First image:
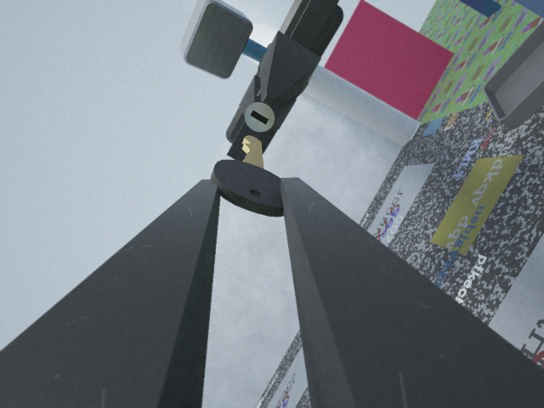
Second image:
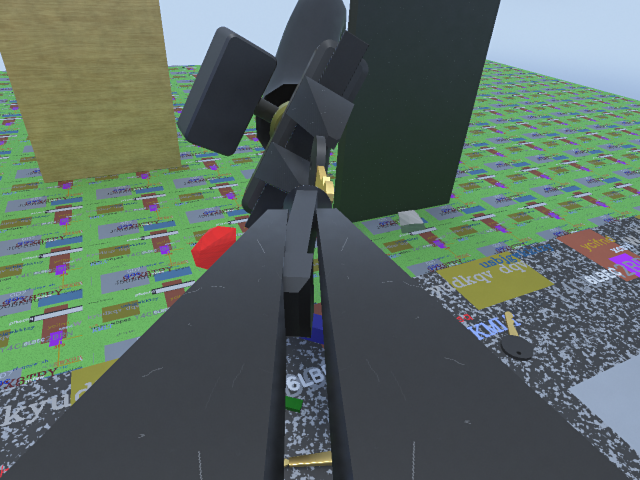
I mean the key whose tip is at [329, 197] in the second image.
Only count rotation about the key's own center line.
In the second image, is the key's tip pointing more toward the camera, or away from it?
Toward

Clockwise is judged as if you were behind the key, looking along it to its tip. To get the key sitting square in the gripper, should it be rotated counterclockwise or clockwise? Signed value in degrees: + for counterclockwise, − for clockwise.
+23
